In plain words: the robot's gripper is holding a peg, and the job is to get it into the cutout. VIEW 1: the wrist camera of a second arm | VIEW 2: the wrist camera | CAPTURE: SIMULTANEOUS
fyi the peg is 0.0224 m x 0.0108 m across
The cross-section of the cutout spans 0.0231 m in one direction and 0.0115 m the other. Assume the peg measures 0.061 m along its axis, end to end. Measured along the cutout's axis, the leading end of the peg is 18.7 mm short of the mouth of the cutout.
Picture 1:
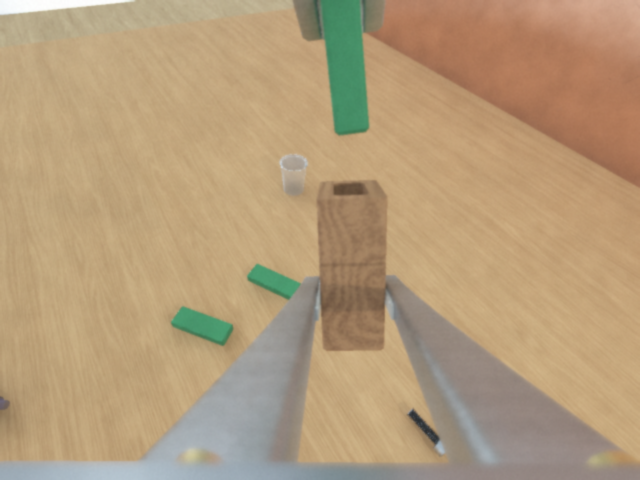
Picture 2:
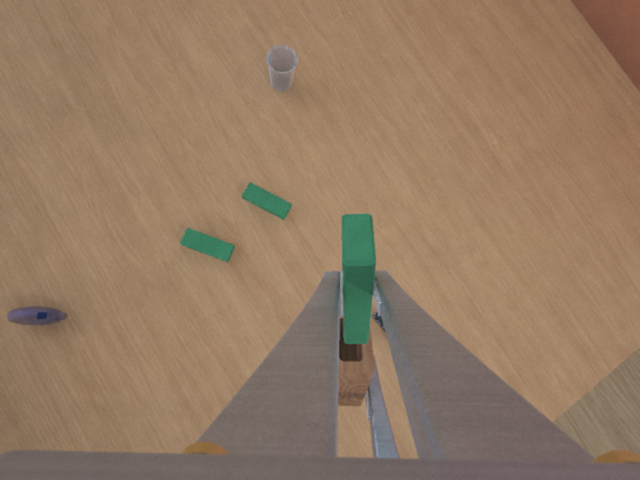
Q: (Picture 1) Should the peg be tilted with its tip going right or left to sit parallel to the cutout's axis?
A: Left

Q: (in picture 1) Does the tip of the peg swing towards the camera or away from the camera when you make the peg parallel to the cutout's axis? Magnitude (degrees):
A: Towards, 0.7°

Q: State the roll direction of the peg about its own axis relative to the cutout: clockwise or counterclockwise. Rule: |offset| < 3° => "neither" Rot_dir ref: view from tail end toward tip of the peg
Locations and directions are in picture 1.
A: neither

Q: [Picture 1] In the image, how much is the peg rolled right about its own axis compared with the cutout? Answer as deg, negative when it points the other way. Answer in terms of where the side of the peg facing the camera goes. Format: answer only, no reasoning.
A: -1.5

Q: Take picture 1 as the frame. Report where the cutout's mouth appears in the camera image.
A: (349, 188)

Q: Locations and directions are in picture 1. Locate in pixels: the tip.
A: (351, 132)

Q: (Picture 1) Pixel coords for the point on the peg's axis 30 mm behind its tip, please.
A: (342, 30)

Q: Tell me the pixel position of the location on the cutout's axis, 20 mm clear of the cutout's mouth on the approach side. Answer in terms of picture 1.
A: (349, 128)

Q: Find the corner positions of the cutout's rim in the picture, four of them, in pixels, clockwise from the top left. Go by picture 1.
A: (333, 183), (363, 182), (369, 194), (333, 195)

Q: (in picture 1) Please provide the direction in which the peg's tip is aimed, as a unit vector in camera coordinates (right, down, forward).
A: [0.12, 0.94, 0.32]

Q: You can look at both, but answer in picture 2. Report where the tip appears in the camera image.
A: (355, 322)

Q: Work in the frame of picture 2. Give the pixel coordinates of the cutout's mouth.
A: (349, 338)

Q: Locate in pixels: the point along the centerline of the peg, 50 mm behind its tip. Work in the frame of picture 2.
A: (357, 256)

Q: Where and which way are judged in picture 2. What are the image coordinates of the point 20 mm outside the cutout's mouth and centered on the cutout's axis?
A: (353, 319)

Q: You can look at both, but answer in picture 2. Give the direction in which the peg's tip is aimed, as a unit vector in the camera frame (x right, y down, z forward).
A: [0.06, 0.64, 0.77]

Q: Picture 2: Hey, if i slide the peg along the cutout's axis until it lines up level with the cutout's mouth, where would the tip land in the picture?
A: (351, 339)

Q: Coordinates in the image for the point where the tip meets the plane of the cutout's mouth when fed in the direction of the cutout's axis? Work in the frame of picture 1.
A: (352, 188)

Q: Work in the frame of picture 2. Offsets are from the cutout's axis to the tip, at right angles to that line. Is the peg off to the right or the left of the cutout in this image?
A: The right

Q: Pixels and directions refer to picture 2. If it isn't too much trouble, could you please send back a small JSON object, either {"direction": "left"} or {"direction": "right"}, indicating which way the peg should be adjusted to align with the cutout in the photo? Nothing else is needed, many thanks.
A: {"direction": "left"}
